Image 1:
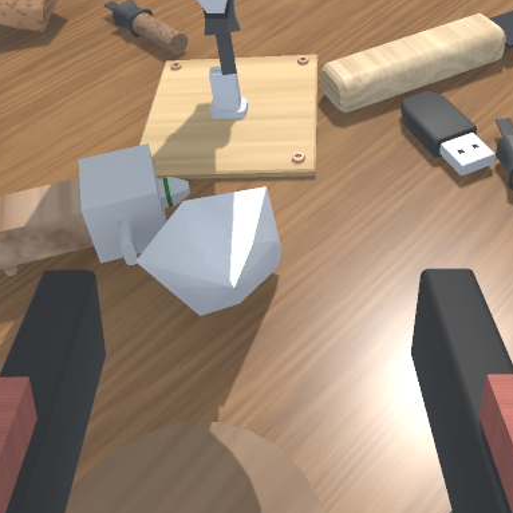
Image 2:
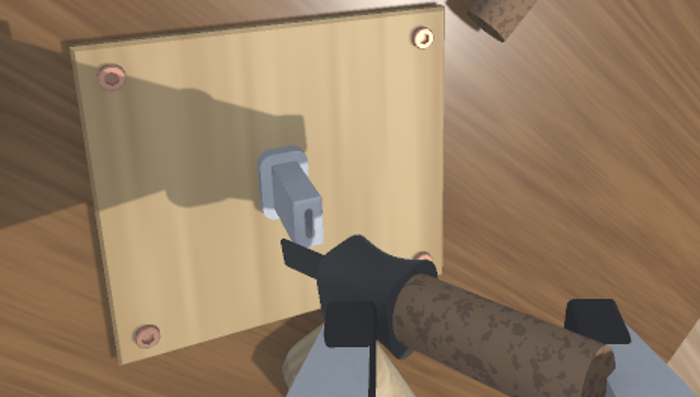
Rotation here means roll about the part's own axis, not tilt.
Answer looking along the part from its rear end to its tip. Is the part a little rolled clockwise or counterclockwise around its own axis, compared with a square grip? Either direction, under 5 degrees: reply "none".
Counterclockwise
